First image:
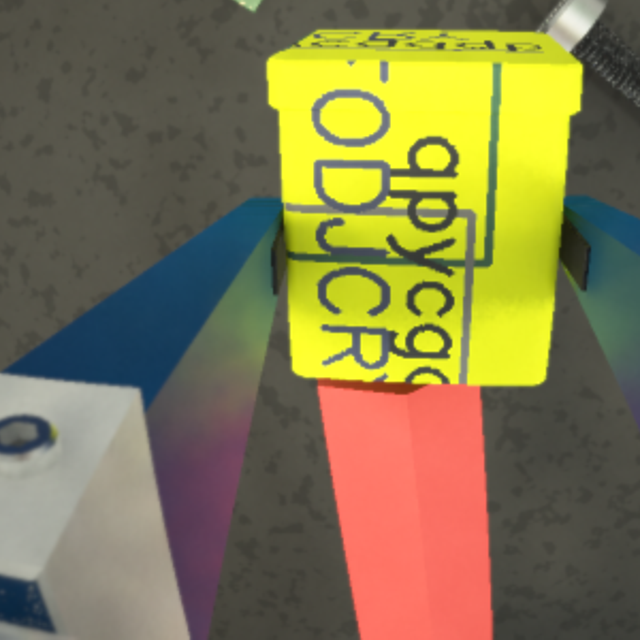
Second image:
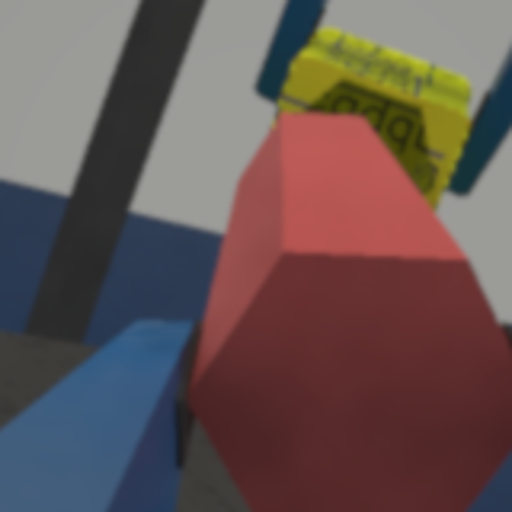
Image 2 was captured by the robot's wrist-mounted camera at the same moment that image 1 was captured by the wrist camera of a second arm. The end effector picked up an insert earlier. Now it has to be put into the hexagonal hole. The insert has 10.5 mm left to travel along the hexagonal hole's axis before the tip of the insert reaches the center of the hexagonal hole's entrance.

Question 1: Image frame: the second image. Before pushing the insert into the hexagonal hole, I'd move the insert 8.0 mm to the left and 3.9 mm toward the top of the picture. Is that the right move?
Not yet. That move goes the wrong way. Tilt the insert's tail end 9° to the left and 4° toward the bottom of the picture, pivoting on its leading end. Twist it 17° clockwise, as seen from its tail end. Shift the insert 8.0 mm to the right and 3.9 mm toward the top of the picture. Then push it straight in.
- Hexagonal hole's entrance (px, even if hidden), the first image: (422, 328)
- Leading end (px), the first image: (392, 355)
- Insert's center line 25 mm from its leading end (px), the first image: (403, 455)
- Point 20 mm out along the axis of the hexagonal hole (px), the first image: (420, 411)
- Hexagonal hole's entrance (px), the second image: (357, 158)
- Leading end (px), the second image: (318, 183)
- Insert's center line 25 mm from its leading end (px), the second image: (322, 203)
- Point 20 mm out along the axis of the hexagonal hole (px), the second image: (350, 177)
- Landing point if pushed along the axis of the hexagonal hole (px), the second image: (323, 173)
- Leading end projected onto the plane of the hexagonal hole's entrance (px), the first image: (392, 311)
